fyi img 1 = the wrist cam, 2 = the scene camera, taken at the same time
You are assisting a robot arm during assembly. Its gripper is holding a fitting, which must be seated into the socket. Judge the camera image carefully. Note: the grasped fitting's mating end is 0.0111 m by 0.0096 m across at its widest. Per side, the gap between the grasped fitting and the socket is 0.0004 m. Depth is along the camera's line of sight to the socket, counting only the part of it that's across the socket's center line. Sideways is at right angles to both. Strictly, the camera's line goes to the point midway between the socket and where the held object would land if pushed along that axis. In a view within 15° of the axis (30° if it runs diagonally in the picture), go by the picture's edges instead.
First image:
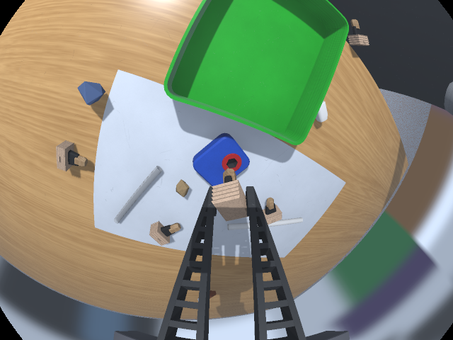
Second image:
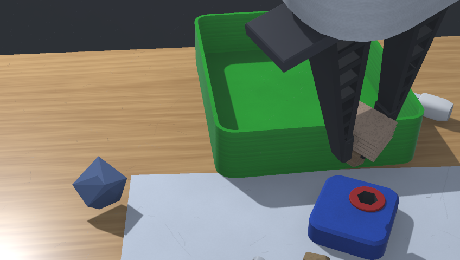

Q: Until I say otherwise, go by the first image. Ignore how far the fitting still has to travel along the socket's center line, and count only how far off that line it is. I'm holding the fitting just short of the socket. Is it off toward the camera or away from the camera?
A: It's off toward the camera.
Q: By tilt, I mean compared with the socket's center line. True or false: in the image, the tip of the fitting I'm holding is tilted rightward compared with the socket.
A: True
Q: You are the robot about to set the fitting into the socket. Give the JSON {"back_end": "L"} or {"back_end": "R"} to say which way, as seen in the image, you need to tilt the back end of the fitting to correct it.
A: {"back_end": "R"}
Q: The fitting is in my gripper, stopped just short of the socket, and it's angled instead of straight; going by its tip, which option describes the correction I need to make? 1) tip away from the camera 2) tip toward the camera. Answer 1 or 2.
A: 1
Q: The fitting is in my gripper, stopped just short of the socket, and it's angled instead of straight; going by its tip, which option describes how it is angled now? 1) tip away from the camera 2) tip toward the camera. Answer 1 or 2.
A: 2
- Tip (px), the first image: [229, 171]
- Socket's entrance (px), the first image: [232, 163]
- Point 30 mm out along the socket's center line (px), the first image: [240, 178]
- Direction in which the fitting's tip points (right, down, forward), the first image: [-0.05, -0.69, 0.72]
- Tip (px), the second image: [353, 160]
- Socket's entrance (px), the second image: [367, 197]
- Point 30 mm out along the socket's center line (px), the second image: [375, 157]
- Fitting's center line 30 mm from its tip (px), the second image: [362, 129]
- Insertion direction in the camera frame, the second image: [-0.01, 0.80, 0.60]
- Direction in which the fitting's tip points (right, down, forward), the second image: [0.02, 0.57, 0.82]
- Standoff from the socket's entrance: 27 mm
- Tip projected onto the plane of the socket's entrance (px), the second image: [347, 196]
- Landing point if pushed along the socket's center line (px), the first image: [222, 158]
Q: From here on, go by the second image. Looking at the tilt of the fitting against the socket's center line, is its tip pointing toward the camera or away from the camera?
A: Away
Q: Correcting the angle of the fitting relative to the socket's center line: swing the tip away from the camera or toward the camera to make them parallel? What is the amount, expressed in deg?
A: Toward, 18°
